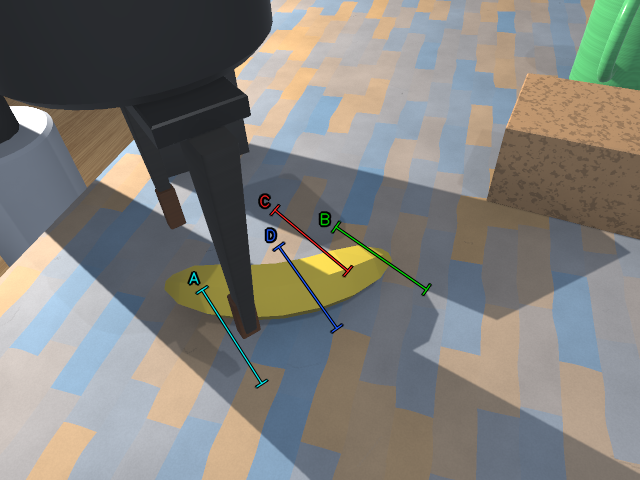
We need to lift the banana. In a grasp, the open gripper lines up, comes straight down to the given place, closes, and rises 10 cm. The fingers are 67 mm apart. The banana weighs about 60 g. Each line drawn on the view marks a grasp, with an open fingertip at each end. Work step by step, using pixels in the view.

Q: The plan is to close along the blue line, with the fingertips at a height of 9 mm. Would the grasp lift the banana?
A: Open fingertips: [278, 246] and [336, 328]
Way in: clear.
The fingers overlap it by 18 mm from their tips.
Width at the pads: 32 mm
Once gripped, the pads press on it about 5° from head-on.
Weight: about 60 g
Center of mass: [279, 284], 18 mm horizontally from the middle of where it's gripped
The pads can hold that.
Answer: Yes
